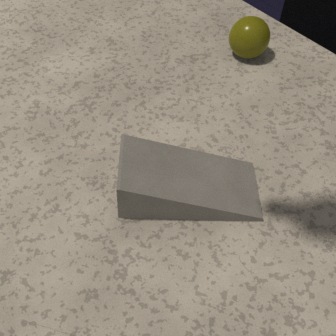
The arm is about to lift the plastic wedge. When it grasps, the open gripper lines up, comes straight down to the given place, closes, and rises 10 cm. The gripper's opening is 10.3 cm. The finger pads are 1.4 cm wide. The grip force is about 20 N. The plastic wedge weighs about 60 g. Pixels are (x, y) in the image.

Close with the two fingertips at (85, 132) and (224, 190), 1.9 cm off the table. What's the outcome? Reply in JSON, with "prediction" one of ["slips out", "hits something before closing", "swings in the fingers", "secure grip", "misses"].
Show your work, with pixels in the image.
Way in: clear.
The fingers overlap it by 0.9 cm from their tips.
They meet a corner or a slope.
That's too steep for friction to hold.
Answer: {"prediction": "slips out"}
